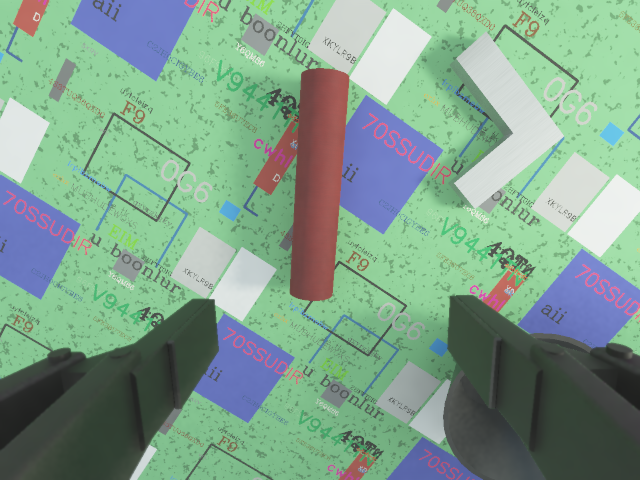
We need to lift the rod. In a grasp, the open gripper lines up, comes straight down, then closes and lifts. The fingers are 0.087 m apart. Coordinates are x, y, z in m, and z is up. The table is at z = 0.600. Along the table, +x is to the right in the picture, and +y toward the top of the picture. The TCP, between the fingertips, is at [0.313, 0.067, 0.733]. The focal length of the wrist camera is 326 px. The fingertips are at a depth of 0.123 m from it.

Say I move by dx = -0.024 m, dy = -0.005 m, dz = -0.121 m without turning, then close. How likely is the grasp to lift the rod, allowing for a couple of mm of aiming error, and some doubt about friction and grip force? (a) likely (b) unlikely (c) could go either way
a

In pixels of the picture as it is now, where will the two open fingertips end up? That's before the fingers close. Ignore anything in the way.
[240, 260] and [356, 259]

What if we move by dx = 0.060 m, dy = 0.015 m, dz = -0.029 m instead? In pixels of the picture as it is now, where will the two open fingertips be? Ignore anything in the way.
[368, 267] and [564, 264]

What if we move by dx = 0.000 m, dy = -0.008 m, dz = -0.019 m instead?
[231, 322] and [430, 320]

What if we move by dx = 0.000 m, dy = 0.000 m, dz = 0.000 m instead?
[217, 323] and [448, 321]

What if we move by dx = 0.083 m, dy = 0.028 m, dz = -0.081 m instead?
[395, 225] and [543, 222]
